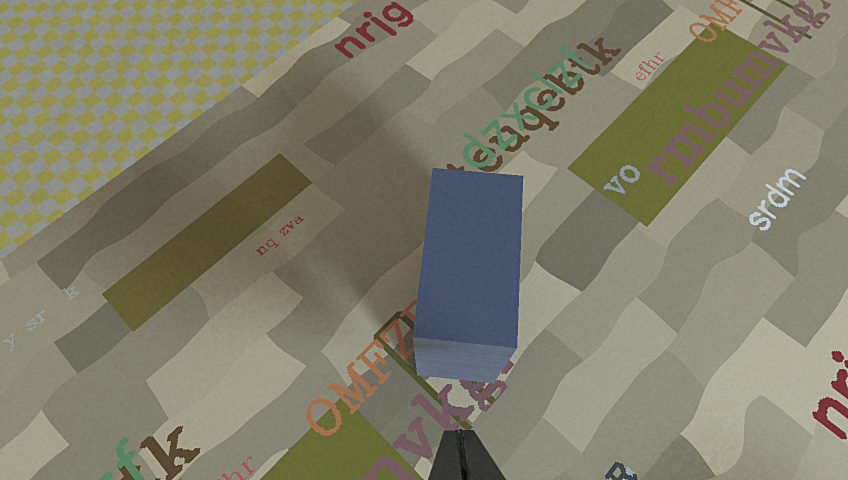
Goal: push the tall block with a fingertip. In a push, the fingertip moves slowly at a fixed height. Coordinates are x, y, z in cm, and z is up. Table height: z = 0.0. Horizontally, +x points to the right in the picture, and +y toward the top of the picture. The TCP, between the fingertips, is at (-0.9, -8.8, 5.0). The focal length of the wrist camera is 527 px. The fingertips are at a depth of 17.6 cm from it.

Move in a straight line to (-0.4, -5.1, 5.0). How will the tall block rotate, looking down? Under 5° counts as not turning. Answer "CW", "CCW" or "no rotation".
no rotation

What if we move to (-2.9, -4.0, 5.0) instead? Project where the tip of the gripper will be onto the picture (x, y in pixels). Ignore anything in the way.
(400, 315)

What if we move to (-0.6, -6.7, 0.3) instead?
(459, 407)
